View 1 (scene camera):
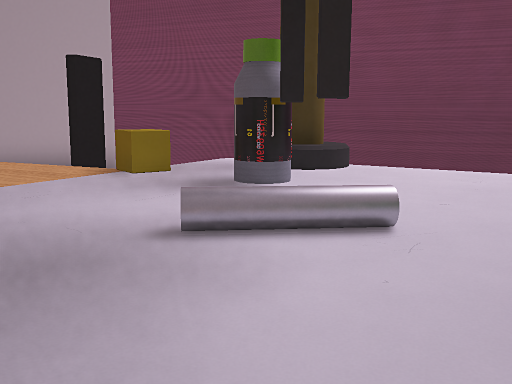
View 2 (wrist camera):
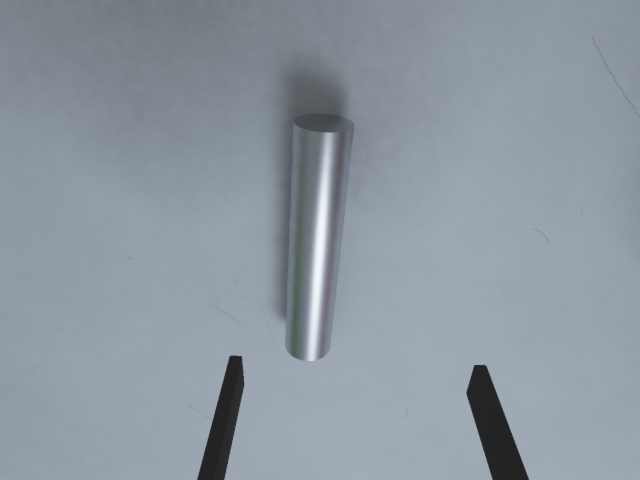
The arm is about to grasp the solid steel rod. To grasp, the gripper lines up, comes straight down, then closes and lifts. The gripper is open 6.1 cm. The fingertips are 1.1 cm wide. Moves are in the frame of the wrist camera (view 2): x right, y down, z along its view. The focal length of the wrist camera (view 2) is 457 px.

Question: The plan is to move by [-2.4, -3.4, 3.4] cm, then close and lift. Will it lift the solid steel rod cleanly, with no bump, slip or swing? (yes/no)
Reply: yes

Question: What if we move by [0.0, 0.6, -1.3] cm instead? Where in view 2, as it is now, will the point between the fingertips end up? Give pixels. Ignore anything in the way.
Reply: [360, 413]

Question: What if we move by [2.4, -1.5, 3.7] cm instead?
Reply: [416, 299]

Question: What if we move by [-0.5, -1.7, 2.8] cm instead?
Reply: [333, 298]

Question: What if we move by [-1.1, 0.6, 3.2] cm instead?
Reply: [315, 363]

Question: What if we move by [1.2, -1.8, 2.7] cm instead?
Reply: [385, 294]

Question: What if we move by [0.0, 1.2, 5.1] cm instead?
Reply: [345, 364]

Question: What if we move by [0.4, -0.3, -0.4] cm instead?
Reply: [373, 364]
